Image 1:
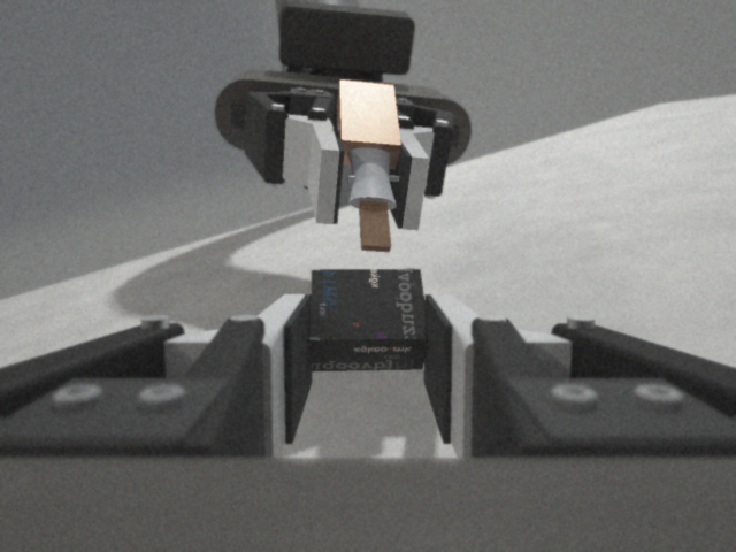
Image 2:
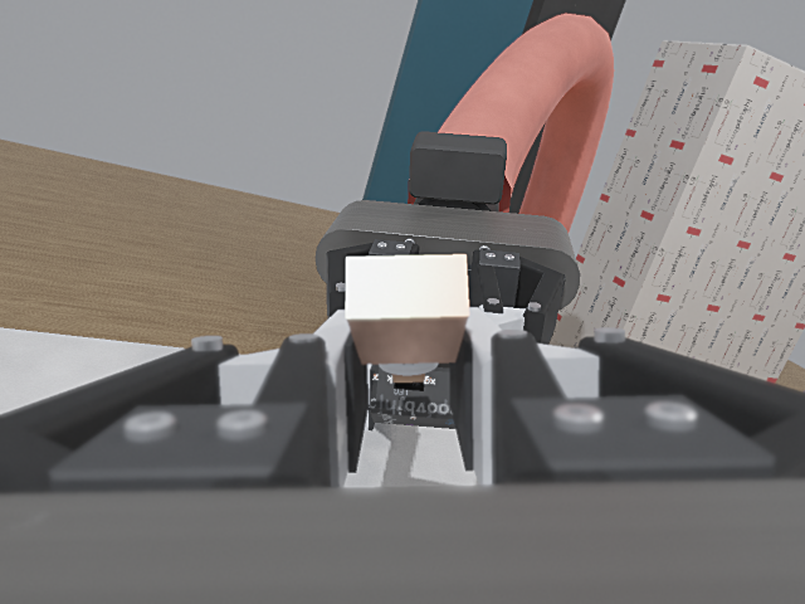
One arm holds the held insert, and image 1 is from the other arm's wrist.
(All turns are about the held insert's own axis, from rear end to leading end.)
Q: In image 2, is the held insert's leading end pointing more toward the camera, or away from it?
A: away
